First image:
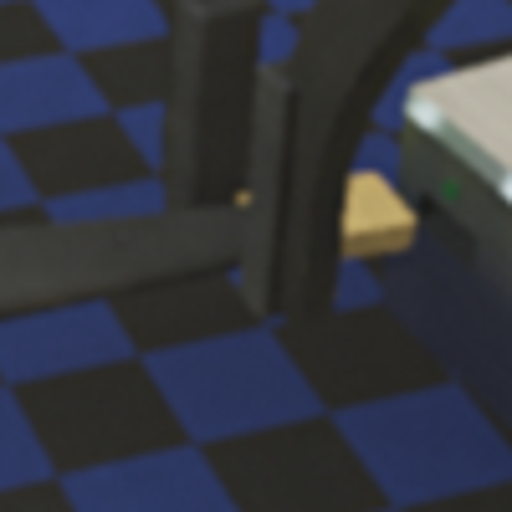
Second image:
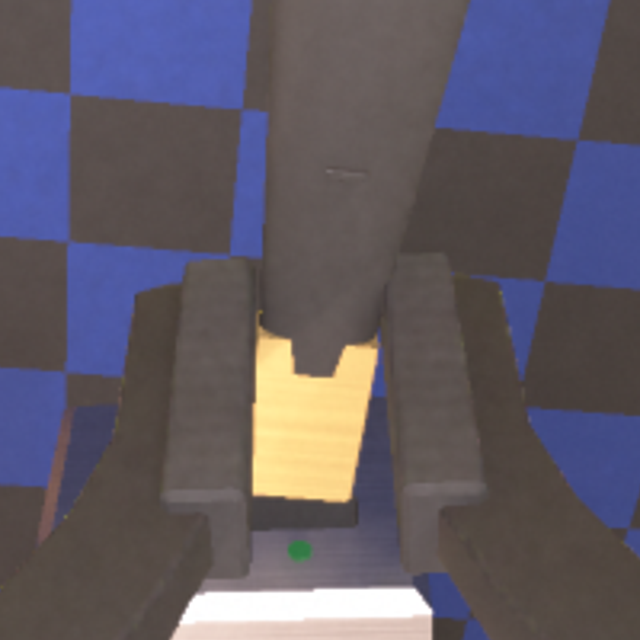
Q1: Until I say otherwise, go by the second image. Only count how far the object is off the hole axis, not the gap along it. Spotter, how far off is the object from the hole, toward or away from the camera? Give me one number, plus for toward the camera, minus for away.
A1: +5.1 mm
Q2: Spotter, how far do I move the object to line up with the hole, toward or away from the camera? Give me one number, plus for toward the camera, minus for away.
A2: -5.1 mm
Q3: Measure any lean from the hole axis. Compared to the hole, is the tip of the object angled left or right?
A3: Left.
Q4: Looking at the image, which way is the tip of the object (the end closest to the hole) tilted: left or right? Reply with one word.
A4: left
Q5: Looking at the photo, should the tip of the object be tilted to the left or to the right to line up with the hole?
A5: To the right.
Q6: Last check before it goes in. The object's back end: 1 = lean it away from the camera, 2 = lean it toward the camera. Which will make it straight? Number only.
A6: 1
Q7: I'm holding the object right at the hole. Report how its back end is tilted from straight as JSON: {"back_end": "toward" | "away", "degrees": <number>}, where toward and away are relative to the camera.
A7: {"back_end": "toward", "degrees": 2}
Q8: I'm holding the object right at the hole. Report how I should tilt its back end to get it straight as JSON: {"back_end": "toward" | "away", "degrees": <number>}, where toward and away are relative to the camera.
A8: {"back_end": "away", "degrees": 2}
